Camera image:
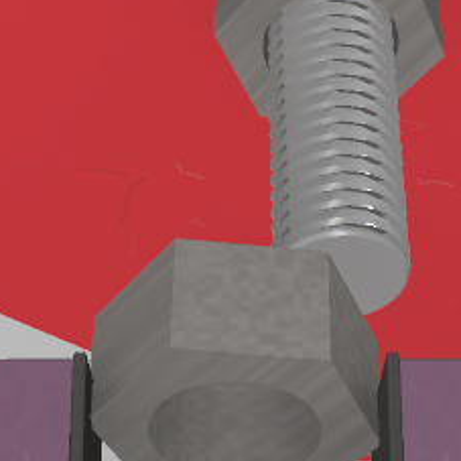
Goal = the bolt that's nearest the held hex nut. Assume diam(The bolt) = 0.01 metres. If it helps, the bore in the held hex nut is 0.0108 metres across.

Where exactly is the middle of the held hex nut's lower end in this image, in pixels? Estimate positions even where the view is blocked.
x=237, y=325
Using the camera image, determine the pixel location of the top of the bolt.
x=341, y=278
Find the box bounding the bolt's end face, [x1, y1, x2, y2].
[274, 233, 409, 320]
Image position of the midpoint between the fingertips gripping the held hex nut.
x=236, y=387
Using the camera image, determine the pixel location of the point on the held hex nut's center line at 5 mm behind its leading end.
x=235, y=387
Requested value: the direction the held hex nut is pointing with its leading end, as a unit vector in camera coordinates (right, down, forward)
[0.02, -0.86, 0.51]
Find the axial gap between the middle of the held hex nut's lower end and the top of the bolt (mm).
8.0
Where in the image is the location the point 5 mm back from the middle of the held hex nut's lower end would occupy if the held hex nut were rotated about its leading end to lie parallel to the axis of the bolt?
x=237, y=388
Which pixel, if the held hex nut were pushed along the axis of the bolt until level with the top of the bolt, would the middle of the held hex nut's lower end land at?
x=237, y=231
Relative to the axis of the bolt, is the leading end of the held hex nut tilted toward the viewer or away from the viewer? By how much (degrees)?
1° away
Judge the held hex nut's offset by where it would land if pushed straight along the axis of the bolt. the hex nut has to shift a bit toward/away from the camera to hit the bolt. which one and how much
away, 5.3 mm
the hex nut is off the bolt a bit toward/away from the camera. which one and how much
toward, 5.3 mm
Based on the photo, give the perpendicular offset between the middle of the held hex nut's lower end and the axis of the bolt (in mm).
8.9
